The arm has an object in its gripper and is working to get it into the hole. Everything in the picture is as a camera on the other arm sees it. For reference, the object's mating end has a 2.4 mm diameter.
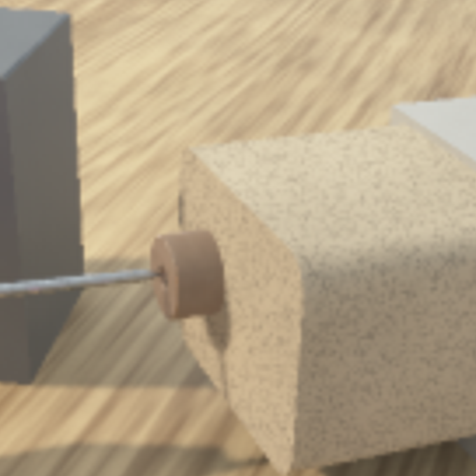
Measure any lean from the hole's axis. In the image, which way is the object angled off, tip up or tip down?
Tip down
